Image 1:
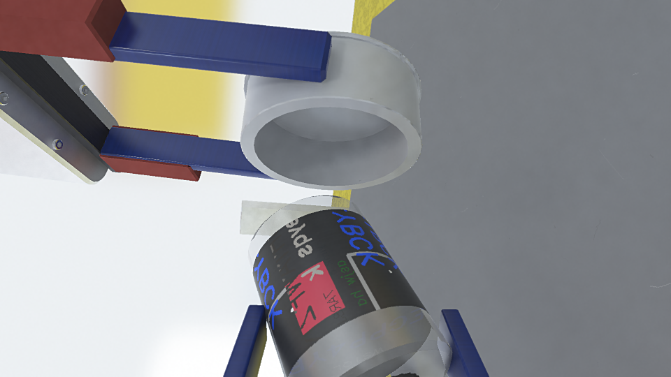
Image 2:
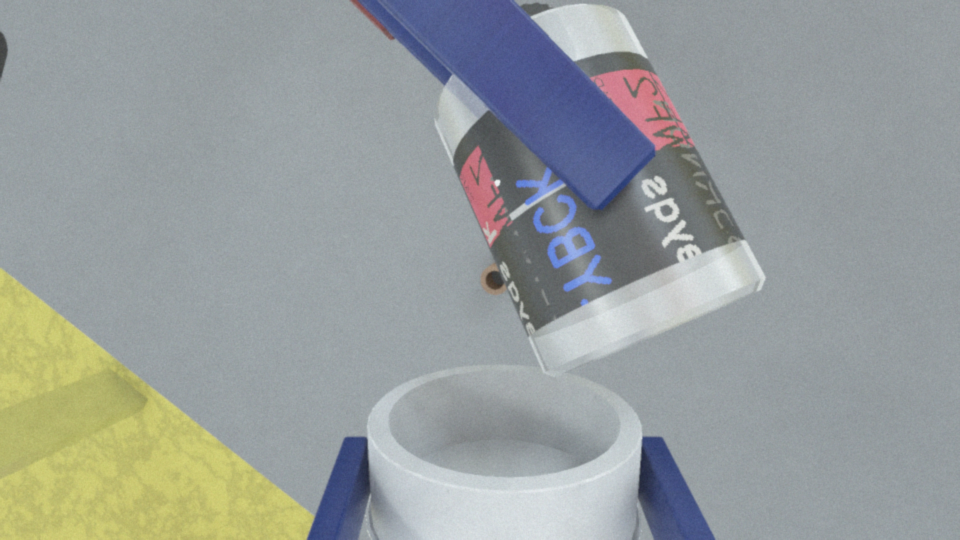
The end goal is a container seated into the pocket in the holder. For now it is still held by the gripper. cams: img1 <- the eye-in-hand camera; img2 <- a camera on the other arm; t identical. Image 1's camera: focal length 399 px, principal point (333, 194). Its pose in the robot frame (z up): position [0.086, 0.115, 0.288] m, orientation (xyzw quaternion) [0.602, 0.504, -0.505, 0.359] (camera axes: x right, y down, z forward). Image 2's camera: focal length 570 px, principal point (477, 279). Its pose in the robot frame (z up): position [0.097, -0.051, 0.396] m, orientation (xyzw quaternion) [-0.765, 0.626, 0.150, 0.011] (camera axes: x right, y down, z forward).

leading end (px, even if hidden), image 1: (307, 240)
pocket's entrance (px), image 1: (331, 153)
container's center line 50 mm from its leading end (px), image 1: (351, 332)
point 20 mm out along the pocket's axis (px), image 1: (329, 198)
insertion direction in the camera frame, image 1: [0.02, -0.91, 0.41]
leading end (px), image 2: (653, 334)
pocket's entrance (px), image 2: (503, 413)
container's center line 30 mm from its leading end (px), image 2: (600, 226)
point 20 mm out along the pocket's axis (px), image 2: (504, 343)
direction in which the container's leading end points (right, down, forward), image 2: [0.39, 0.90, -0.20]
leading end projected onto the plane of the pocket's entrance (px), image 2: (646, 431)
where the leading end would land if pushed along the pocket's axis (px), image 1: (310, 189)

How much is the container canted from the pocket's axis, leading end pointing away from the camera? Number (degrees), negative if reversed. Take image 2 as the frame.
-21

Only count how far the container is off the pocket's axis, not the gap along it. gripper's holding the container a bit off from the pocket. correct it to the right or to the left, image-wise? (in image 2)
to the left

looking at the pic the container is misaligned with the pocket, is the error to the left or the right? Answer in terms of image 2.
to the right

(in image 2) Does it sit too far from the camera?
No.

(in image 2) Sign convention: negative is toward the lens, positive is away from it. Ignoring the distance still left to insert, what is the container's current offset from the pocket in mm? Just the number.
-3.9
